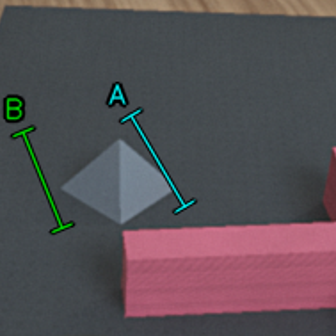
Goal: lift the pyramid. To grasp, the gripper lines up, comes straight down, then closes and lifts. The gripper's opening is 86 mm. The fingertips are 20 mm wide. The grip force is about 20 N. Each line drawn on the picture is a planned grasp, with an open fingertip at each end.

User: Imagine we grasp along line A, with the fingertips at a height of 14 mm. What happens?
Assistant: It slips out of the fingers as they lift.
